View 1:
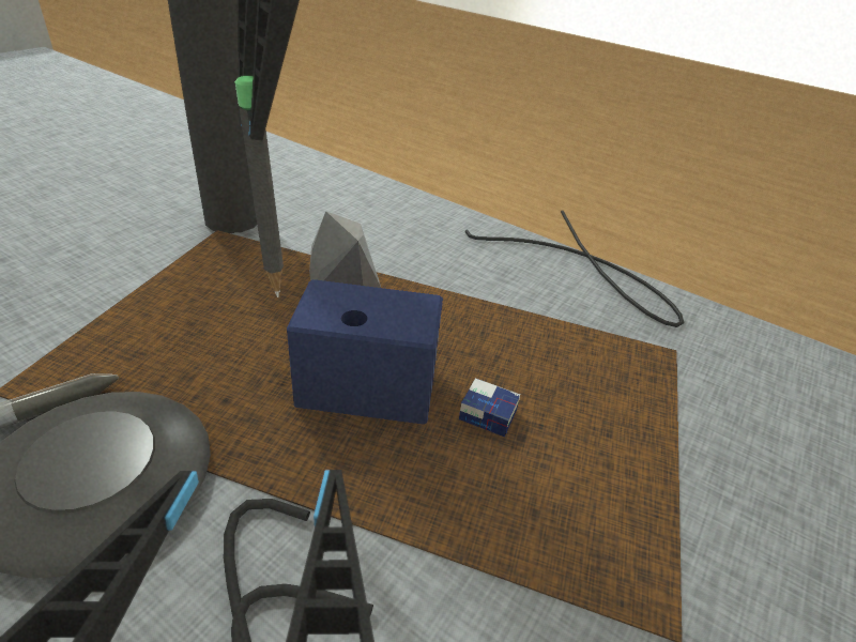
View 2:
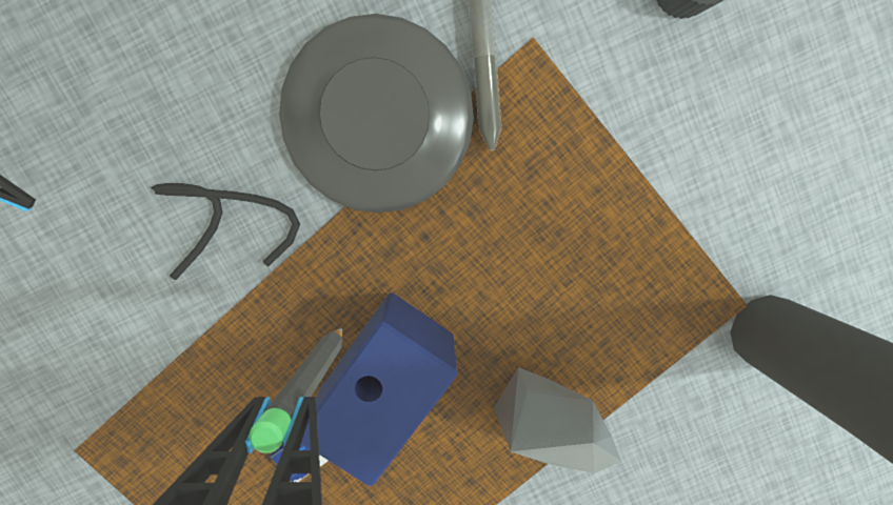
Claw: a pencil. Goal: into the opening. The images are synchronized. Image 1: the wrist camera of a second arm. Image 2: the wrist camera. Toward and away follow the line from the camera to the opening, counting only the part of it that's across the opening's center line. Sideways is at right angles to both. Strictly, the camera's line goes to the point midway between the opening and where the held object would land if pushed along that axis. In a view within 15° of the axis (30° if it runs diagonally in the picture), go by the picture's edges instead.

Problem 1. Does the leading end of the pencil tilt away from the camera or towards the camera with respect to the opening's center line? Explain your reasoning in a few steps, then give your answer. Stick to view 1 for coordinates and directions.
If it were straight, the pencil would be seen about 54° from end-on
It's seen about 53° from end-on
Its back end leans 54 - 53 = 1° towards the camera, so its leading end points away from the camera
=> away
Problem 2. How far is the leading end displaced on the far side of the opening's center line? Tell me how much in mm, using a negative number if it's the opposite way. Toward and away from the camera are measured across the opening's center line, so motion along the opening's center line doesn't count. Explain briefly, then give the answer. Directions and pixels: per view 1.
View 1: leading end at [277, 296], opening at [354, 318]
View 2: leading end at [340, 329], opening at [368, 388]
Let g be the gap along the axis, d the offset away from view 1's camera, and s the offset to the right in view 1
s ≈ -38.5 mm
In view 1 it looks 10.5 mm out along the axis: 0.79 g + 0.62 d + 0.05 s = 10.5
In view 2 it looks -19.4 mm across the axis (right is positive): 1.0 d - 0.06 s = -19.4
Solving: g = 32.8 mm, d = -21.7 mm
=> -21.7
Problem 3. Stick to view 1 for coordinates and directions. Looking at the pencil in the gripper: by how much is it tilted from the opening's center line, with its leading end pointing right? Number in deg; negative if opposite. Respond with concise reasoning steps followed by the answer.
Leading end at [277, 296]
50 mm back along its center line: [265, 205]
If it were straight, that would be at [268, 203]
The difference has a component of 3.2 px left
At about 2.41 px/mm, that's 3.2 / 2.41 = 1.3 mm
Its back end leans asin(1.3 / 50) = 1° that way, so its leading end points right
=> 1
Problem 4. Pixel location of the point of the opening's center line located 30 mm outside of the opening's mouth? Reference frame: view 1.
[354, 273]
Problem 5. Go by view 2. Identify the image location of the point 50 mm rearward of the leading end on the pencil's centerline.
[313, 368]
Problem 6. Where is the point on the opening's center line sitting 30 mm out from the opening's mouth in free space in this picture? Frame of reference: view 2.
[360, 416]
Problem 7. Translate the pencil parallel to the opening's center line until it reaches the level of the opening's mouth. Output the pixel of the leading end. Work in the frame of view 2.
[351, 309]
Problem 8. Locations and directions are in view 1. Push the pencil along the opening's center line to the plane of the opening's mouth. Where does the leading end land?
[283, 347]
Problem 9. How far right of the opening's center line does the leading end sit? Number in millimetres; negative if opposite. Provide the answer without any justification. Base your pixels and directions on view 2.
-23.0
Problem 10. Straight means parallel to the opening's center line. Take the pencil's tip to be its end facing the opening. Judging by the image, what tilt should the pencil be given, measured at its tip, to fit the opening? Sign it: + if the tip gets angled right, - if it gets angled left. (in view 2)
-2°
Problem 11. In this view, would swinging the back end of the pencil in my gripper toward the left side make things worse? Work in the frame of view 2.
Yes
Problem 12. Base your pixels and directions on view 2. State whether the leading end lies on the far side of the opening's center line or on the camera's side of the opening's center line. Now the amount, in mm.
camera's side, 37.7 mm
